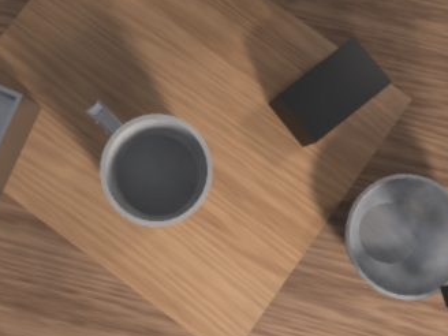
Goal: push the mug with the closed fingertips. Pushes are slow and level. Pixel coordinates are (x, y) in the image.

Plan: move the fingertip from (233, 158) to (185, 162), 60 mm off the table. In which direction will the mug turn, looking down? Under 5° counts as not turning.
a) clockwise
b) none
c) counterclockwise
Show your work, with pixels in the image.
In the image, it goes mostly left.
The center of mass is at (151, 167).
The push's line passes through the center of mass.
Pushing left, through the center of mass, slides it with almost no turn.
Answer: b
